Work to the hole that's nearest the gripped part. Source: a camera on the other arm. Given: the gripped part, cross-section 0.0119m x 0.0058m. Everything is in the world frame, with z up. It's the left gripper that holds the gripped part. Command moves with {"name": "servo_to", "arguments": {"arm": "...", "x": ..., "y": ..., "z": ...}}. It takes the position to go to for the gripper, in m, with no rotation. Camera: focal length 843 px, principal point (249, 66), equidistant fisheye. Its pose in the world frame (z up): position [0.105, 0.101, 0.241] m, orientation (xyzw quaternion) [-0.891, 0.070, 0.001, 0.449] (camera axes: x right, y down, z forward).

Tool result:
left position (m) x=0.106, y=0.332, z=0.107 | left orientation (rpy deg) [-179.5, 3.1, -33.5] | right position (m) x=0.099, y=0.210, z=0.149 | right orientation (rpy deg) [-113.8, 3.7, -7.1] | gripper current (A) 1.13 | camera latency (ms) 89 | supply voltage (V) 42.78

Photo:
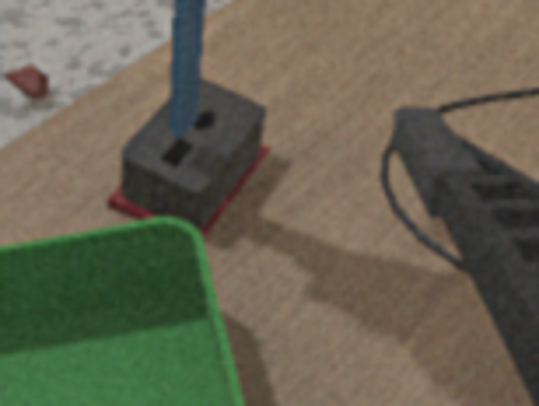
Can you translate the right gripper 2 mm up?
{"name": "servo_to", "arguments": {"arm": "right", "x": 0.099, "y": 0.210, "z": 0.151}}
